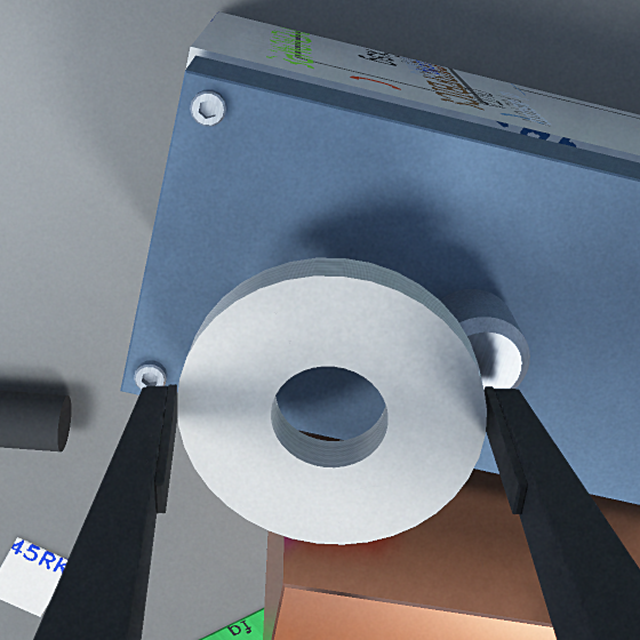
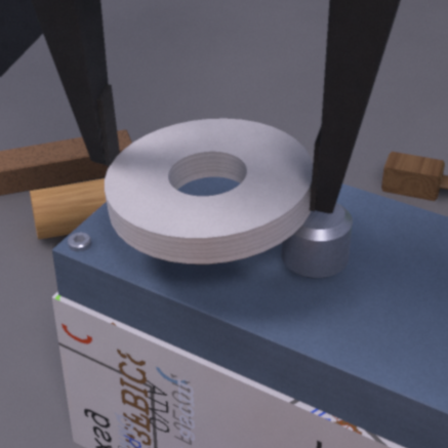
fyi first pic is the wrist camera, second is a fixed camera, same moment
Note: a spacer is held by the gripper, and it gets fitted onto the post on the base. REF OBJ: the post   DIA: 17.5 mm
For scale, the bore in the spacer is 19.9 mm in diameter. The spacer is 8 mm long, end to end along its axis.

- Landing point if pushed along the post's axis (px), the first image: (330,387)
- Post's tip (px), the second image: (318,213)
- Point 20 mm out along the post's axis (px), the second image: (323,147)
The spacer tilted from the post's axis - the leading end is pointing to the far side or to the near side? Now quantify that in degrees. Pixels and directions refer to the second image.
1° to the near side
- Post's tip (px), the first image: (483,366)
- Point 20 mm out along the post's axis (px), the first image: (508,428)
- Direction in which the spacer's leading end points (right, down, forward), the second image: [0.12, 0.80, 0.59]
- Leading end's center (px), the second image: (210,198)
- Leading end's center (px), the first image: (330,393)
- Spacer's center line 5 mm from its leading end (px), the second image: (208,183)
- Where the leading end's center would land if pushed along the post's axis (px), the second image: (210,205)
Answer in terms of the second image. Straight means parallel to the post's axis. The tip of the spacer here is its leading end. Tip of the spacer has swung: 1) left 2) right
2
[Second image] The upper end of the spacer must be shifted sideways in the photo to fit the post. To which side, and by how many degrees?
Right, 4°
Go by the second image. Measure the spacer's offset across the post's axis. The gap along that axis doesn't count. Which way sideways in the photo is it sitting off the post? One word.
left
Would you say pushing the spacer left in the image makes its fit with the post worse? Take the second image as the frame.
Yes
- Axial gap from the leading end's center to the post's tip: 2.0 mm
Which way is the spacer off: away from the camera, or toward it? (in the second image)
away
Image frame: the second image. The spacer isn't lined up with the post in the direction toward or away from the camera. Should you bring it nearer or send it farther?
Nearer
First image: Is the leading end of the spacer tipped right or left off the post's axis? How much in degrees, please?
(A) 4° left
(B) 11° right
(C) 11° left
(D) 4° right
D
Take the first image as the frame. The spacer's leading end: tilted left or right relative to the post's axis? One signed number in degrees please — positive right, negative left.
4
